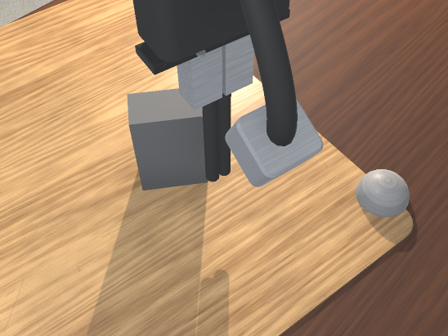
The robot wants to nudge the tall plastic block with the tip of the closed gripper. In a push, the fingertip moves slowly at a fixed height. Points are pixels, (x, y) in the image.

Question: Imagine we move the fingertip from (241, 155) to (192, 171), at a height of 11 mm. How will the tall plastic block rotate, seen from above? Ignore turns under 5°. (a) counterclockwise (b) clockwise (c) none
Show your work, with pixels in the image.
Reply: In the image, it goes mostly left.
The center of mass is at (169, 140). Projected to the push's height, it's at (172, 163).
The push's line passes below the center of mass.
Pushing left, below the center of mass, turns it clockwise.
Answer: b
